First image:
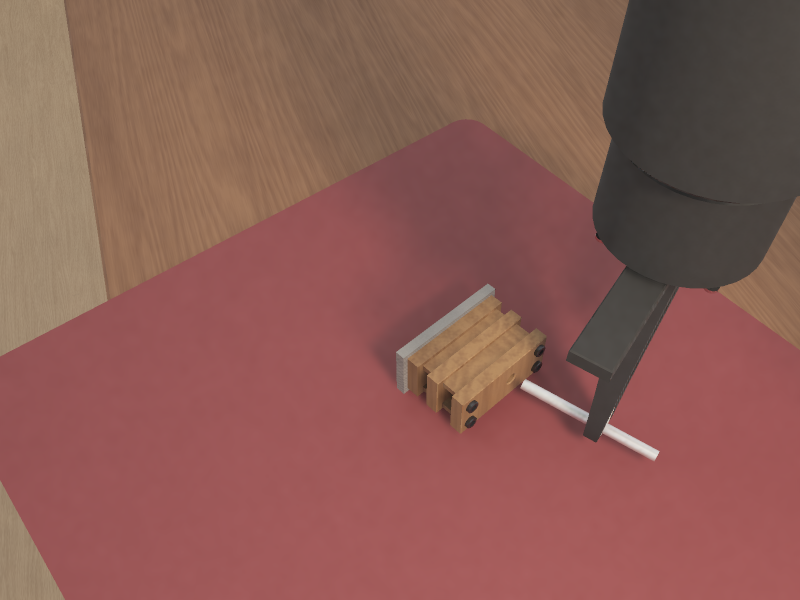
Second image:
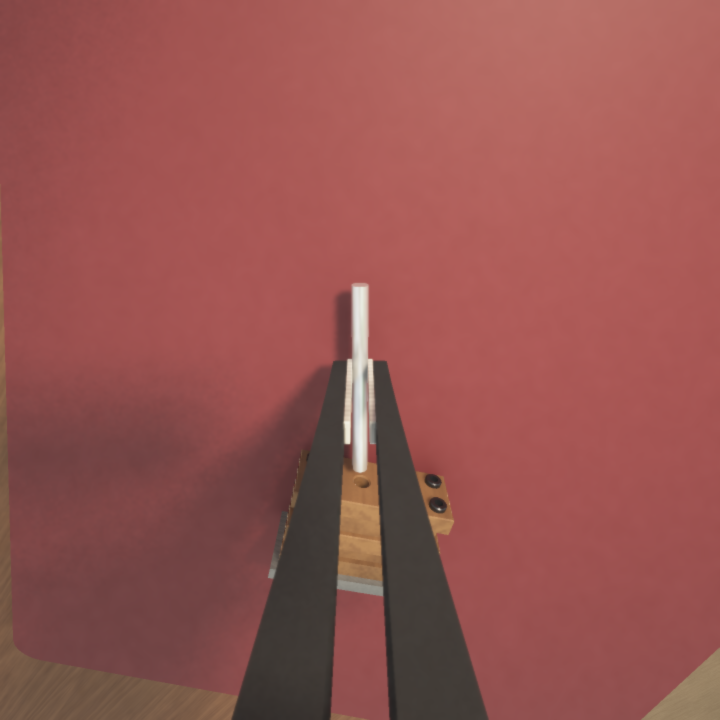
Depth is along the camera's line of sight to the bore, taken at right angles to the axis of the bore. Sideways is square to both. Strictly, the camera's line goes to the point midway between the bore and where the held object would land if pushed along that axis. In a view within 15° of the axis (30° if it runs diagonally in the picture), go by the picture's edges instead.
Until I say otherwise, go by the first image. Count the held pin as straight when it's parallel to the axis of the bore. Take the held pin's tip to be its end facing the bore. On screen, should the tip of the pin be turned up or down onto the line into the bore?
up

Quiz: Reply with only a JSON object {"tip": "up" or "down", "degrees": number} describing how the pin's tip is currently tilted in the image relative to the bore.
{"tip": "down", "degrees": 10}

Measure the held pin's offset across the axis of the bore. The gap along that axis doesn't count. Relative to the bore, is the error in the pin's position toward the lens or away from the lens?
Away from the lens

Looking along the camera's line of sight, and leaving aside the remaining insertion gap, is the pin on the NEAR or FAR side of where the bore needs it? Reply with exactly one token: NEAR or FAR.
FAR

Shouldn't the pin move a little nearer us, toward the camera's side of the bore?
Yes

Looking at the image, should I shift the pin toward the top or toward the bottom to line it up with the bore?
Shift it toward the bottom of the image.

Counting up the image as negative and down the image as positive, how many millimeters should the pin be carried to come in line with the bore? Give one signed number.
+1.6 mm

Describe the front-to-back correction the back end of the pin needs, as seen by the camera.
Leaning toward the camera

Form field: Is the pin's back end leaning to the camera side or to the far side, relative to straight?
The back end leans 9° to the far side.
